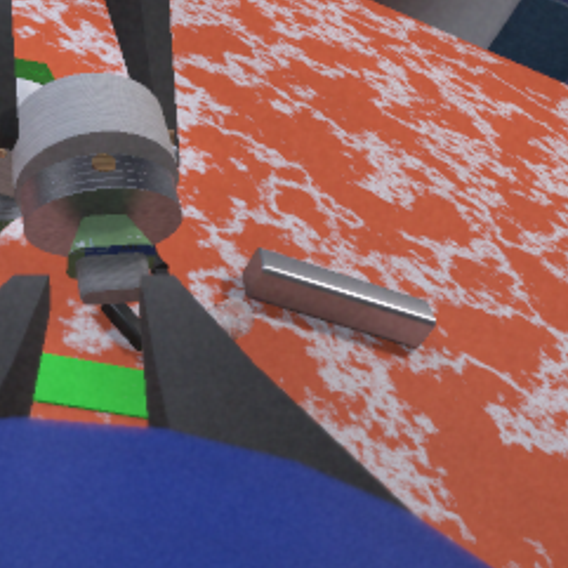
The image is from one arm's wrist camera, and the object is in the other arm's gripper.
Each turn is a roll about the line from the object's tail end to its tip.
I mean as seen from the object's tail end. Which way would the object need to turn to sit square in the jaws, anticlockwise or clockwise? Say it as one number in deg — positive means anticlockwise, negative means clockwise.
19.3
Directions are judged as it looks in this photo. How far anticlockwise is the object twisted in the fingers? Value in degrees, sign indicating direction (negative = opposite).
19.3
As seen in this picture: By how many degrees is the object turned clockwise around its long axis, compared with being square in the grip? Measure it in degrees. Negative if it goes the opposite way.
-19.3
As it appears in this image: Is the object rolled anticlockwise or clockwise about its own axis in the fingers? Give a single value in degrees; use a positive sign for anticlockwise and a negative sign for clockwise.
19.3
